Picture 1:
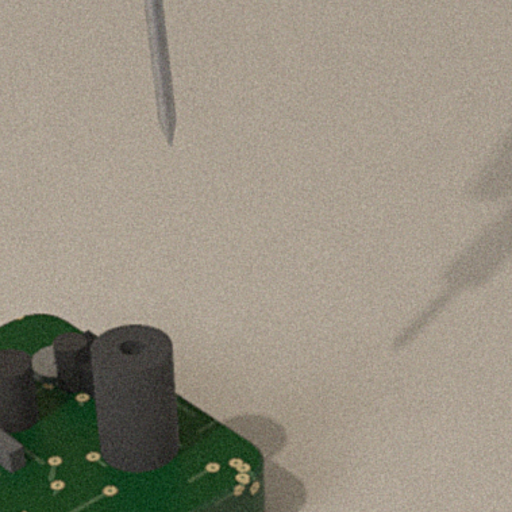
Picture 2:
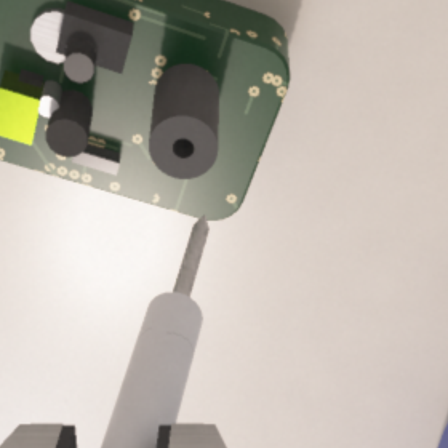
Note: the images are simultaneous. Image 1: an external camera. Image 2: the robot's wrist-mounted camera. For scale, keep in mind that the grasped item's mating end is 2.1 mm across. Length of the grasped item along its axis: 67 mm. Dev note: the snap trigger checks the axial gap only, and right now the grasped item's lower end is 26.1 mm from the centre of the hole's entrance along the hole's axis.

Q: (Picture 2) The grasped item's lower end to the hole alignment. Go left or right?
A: Left

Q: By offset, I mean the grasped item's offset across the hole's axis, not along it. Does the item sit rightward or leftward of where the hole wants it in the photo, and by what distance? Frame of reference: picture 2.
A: Rightward, 3 mm

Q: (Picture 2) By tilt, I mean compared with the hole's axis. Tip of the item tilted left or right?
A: Right

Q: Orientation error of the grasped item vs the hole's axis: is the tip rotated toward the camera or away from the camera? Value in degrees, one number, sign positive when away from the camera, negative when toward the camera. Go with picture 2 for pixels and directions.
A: +4

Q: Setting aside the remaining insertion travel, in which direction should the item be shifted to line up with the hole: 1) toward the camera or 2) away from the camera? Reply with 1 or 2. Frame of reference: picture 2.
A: 2

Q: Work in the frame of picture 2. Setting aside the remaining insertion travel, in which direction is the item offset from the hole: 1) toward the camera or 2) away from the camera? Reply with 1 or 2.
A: 1
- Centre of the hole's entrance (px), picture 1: [131, 347]
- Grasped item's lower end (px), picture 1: [170, 147]
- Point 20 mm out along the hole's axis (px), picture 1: [120, 207]
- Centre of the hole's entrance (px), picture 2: [183, 148]
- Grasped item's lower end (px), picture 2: [204, 216]
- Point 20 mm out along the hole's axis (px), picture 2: [178, 226]
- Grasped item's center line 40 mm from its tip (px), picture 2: [145, 412]
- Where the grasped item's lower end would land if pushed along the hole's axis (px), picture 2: [208, 112]
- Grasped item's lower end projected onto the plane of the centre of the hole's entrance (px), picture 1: [181, 332]

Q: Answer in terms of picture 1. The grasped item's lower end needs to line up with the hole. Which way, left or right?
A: Left
